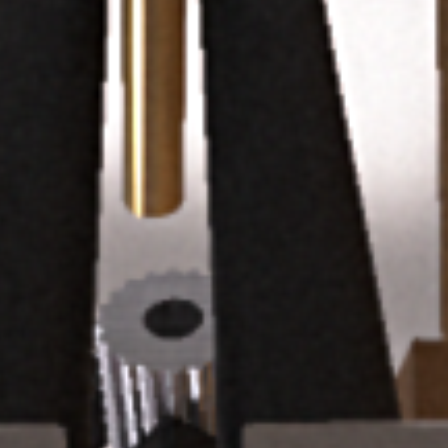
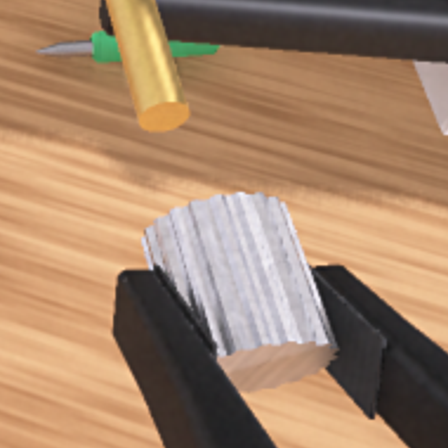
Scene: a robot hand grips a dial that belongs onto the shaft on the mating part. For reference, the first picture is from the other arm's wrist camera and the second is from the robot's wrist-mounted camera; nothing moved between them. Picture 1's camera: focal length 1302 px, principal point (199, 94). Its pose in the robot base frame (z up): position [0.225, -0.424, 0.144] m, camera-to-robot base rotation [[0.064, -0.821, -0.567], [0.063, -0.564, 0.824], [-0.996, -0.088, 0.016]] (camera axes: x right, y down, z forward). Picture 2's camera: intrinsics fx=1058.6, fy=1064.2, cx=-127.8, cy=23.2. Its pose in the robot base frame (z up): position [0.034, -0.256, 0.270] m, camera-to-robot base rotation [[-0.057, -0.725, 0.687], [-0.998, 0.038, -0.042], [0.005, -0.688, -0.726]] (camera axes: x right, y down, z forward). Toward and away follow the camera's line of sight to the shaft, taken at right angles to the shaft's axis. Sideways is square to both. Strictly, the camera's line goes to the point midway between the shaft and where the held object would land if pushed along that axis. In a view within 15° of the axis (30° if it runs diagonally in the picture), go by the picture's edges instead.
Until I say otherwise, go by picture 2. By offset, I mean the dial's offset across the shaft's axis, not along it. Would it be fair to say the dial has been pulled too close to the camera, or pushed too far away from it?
pushed
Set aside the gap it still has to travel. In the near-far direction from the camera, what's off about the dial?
It's too far from the camera.
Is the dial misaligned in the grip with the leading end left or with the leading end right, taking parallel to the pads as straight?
Left
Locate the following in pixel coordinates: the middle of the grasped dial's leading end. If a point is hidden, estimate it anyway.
(213, 226)
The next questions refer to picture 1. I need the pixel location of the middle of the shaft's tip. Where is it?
(153, 198)
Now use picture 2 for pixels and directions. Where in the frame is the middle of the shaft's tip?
(164, 117)
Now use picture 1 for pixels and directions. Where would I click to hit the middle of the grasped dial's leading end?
(173, 318)
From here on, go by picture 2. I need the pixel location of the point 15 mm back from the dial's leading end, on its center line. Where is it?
(247, 334)
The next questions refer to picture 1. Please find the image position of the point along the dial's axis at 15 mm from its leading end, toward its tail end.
(181, 405)
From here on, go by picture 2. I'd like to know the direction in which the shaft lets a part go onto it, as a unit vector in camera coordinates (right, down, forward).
[-0.06, -0.75, 0.66]
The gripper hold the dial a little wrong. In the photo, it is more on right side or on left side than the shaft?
Right side
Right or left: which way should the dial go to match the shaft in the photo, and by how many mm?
Left, 2 mm
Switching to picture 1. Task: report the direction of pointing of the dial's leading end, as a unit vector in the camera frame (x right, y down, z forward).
[-0.06, -0.85, -0.52]
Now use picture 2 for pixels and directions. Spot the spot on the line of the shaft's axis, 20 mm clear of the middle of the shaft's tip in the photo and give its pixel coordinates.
(200, 241)
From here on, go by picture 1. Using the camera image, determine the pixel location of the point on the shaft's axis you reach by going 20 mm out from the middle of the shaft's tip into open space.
(153, 319)
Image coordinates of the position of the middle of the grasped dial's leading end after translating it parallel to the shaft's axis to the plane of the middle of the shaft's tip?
(174, 218)
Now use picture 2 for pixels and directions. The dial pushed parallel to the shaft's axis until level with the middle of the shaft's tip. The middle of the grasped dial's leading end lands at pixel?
(183, 127)
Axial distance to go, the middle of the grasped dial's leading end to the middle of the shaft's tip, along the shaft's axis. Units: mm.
16 mm
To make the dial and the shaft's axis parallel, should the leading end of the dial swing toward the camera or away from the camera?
Away
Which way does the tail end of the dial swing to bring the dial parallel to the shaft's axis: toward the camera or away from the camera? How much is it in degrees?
Toward, 5°
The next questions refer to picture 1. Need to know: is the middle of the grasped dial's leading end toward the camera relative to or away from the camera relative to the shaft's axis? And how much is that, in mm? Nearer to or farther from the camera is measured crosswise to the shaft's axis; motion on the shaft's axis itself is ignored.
Toward, 4 mm
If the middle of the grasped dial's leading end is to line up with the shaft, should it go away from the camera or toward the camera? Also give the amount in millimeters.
Away, 4 mm
